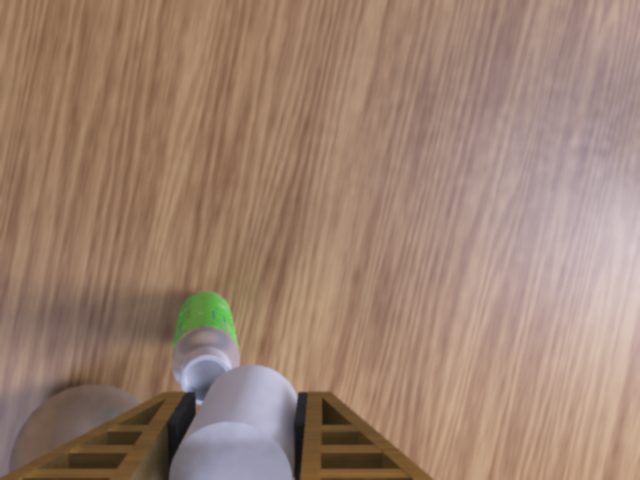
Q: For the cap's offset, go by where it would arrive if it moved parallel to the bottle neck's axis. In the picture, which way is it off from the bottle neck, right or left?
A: right

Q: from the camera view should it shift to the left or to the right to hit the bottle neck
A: to the left

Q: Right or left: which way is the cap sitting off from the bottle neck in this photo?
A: right

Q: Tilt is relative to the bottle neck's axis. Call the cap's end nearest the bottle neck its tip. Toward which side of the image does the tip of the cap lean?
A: Right

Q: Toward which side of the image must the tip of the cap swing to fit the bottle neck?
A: Left

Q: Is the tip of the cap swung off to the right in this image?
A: Yes.

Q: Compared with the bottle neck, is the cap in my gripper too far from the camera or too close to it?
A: It's too close to the camera.
